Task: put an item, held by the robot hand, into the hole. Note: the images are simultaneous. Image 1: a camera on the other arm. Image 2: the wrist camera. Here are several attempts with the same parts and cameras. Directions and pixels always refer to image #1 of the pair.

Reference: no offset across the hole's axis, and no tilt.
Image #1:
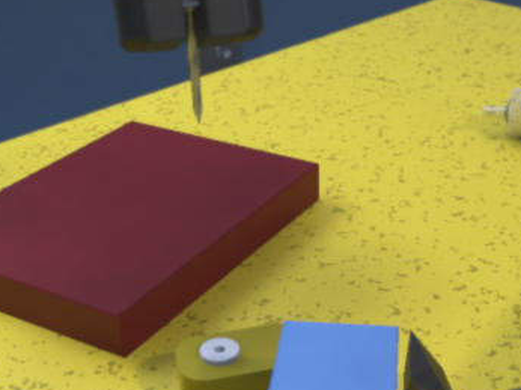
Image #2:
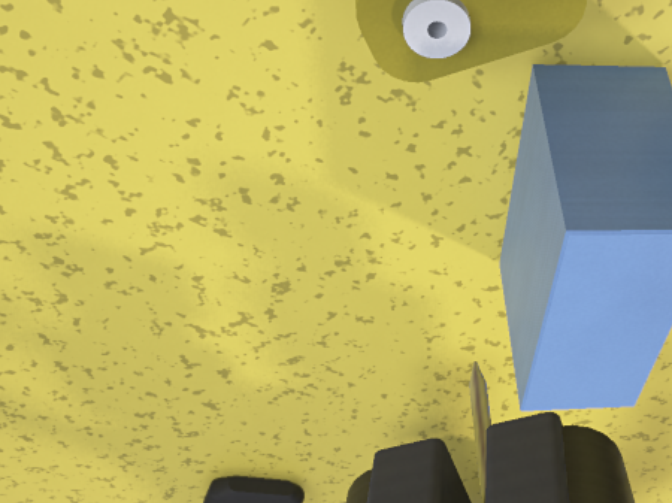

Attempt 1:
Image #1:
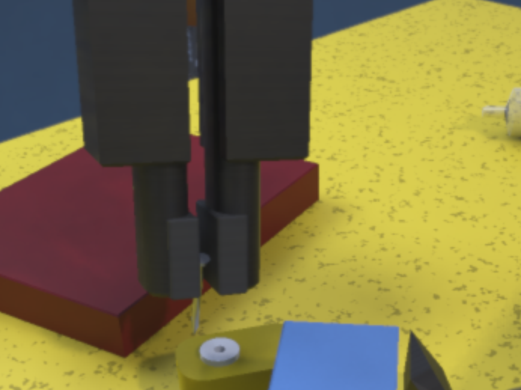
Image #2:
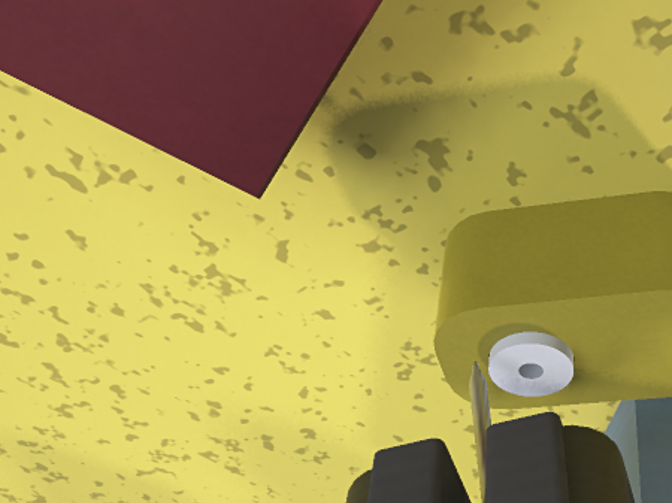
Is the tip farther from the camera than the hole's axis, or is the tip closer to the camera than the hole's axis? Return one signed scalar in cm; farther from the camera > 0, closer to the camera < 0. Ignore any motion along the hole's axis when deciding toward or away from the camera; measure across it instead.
0.52
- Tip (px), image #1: (194,334)
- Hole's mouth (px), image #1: (219,349)
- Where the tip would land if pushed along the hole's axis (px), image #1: (194,341)
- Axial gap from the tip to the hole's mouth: 0.25 cm
